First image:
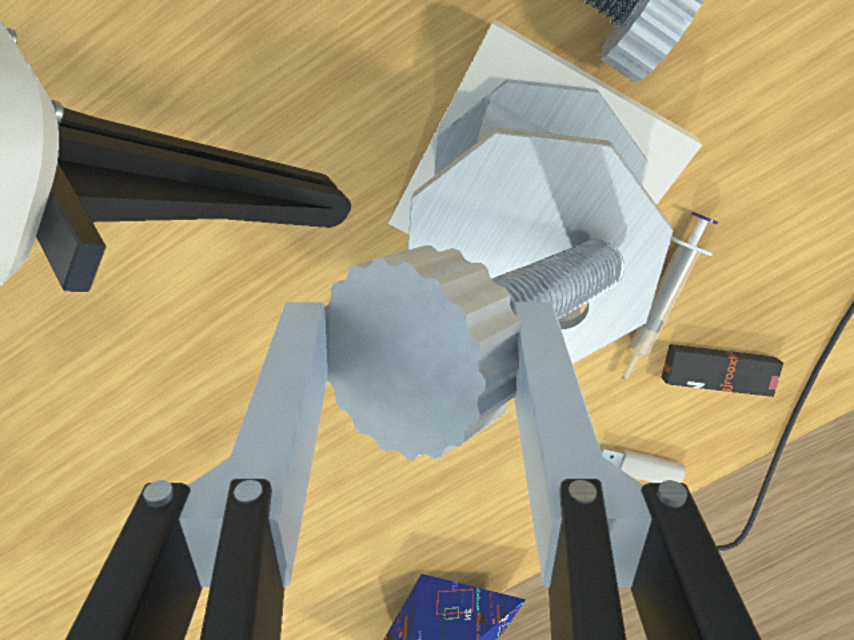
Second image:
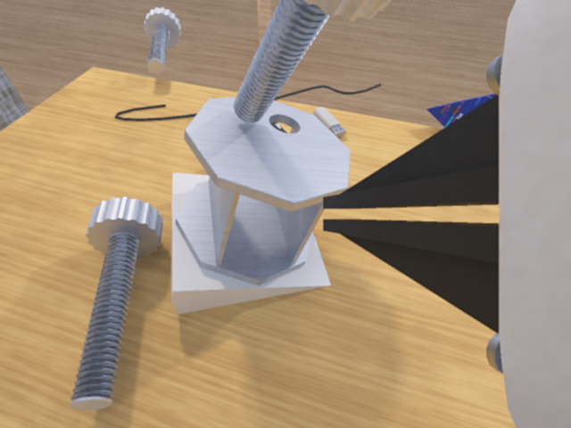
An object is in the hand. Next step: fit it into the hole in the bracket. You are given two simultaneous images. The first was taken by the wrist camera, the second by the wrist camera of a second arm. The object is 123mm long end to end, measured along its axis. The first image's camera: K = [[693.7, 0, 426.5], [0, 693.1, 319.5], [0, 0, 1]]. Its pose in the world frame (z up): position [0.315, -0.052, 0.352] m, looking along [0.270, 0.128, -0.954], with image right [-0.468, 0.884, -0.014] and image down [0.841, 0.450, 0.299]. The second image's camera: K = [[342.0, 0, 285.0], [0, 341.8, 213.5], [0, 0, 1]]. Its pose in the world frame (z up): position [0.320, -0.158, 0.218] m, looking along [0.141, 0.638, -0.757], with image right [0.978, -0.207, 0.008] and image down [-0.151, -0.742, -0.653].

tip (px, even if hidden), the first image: [599, 265]
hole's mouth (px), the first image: [561, 306]
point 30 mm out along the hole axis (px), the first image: [562, 349]
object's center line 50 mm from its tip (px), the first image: [538, 294]
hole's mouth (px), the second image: [284, 123]
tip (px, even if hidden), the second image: [248, 109]
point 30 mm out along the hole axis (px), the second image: [299, 80]
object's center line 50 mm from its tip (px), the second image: [277, 57]
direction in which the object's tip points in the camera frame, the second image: [-0.37, 0.21, 0.91]
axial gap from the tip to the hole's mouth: 6.6 mm
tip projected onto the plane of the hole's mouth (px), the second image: [246, 118]
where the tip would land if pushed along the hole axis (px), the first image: [598, 256]
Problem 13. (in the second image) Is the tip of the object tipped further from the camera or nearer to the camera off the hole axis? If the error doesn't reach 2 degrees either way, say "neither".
further
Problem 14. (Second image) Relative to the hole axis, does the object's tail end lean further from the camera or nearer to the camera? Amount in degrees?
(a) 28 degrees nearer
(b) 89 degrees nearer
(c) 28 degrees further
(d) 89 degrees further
a
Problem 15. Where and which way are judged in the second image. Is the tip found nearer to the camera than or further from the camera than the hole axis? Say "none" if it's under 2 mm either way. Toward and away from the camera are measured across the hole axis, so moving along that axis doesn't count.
nearer
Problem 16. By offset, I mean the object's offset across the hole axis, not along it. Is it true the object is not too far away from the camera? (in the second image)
Yes
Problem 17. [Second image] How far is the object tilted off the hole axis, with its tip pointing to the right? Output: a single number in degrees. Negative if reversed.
-10
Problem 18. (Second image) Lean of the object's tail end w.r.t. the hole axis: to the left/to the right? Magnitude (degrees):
right, 10 degrees
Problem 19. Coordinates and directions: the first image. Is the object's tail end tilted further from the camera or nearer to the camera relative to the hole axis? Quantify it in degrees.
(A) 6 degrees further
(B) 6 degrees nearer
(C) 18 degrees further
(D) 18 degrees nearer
D
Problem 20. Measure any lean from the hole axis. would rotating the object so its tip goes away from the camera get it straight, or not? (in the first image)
no
